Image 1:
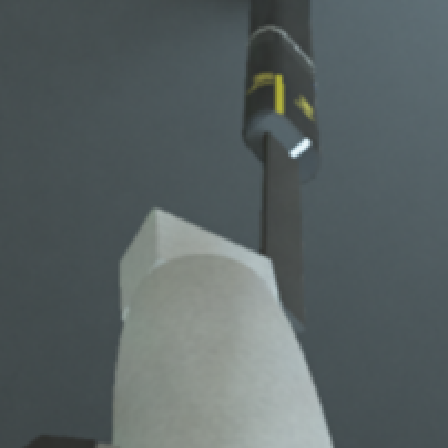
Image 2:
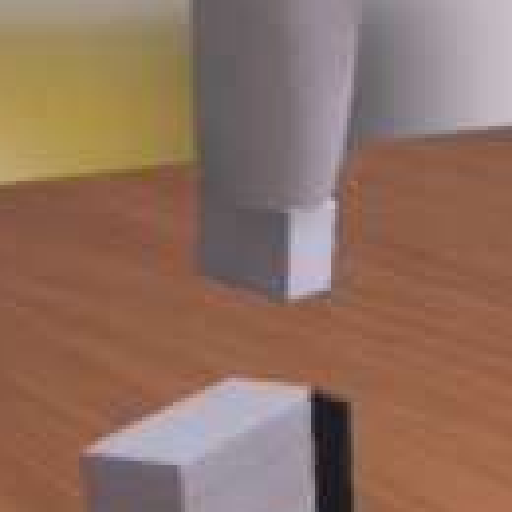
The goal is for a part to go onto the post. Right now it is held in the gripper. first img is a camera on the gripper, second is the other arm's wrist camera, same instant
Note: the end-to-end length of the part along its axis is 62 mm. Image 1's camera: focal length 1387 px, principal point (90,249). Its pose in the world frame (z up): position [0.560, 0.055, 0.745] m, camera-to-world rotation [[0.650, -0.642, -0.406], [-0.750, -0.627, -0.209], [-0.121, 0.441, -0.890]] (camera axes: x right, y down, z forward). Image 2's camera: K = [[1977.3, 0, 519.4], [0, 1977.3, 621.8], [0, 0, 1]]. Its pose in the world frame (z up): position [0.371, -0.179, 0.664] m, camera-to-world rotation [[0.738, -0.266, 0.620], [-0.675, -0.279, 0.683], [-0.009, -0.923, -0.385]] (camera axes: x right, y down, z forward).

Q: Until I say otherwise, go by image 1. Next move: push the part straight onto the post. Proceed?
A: Not yet. Swing the part's rear end 7° left and 4° toward the camera, pivoting on its leading end. Twist it 18° clockwise, as seen from its rear end. Shift the part 10 mm right and 11 mm away from the camera. Then guide it straight on.
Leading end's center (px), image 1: (194,262)
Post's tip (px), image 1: (282,310)
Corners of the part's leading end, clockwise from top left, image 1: (153,205), (272,259), (234,316), (117,265)
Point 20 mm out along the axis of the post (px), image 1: (282,401)
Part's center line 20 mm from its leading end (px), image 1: (209,368)
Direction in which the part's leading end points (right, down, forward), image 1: [-0.01, -0.50, 0.86]
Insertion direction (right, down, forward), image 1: [0.12, -0.44, 0.89]
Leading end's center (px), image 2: (261,280)
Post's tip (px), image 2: (329,395)
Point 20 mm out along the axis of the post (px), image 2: (321,221)
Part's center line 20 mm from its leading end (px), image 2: (270,112)
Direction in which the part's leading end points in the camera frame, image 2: [-0.11, 0.88, 0.46]
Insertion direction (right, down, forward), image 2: [0.01, 0.92, 0.39]
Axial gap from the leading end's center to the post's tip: 11 mm
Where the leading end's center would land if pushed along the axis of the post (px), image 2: (266,367)
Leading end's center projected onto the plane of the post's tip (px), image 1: (199,220)
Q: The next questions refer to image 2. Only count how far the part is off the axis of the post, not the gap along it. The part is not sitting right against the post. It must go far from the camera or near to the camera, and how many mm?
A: Near to the camera, by 13 mm.
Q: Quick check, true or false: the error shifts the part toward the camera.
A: False
